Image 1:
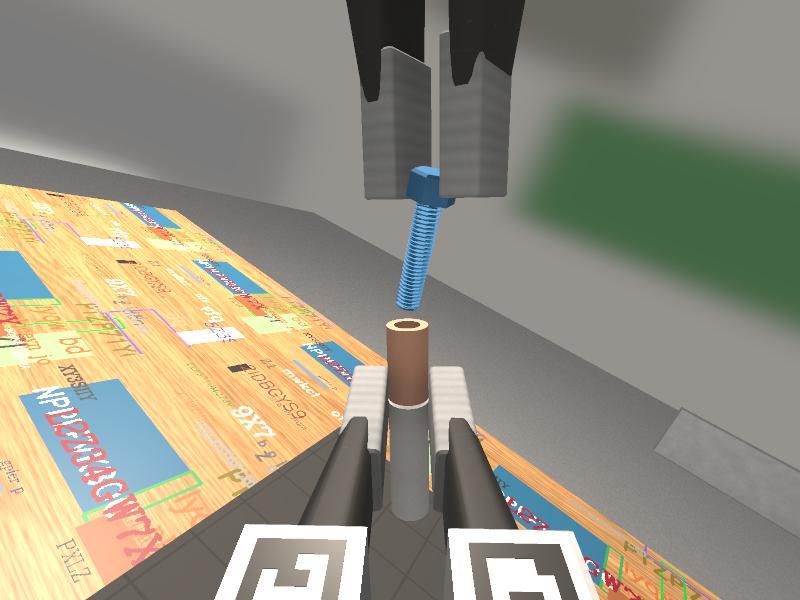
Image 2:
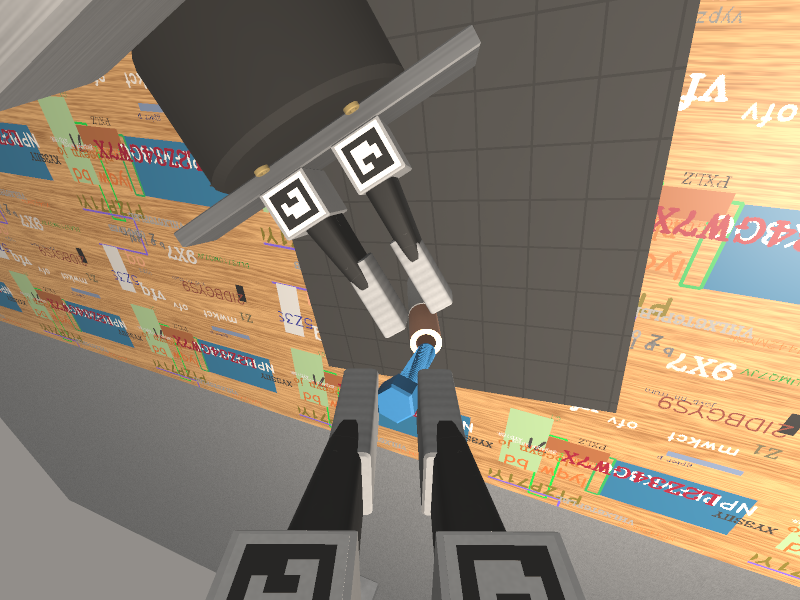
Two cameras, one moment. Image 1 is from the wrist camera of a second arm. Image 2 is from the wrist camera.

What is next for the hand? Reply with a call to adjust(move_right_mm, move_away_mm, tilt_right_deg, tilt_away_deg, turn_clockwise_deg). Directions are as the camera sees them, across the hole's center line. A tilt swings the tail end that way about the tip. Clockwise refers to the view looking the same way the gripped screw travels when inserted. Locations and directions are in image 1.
adjust(-0.1, -0.1, -12, 15, 0)
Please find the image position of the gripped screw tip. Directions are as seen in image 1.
[407, 304]
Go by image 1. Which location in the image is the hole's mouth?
[407, 324]
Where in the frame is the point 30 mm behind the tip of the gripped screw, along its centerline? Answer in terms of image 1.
[433, 183]
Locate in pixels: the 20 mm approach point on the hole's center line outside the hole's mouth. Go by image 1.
[405, 243]
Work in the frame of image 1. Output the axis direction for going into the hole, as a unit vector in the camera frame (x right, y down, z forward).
[0.02, 0.97, 0.24]
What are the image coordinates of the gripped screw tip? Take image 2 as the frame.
[426, 351]
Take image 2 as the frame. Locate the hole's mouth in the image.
[425, 343]
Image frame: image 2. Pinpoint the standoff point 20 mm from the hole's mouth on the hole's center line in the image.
[430, 378]
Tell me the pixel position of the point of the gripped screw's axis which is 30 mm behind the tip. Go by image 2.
[396, 400]
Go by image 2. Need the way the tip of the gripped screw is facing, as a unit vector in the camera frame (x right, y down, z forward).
[0.31, -0.28, 0.91]
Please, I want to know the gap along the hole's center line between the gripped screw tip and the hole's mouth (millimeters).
5.0 mm
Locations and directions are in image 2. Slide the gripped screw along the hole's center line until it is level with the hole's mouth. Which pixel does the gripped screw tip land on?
[425, 343]
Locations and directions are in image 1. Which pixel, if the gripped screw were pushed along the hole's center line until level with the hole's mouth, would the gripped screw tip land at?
[407, 324]
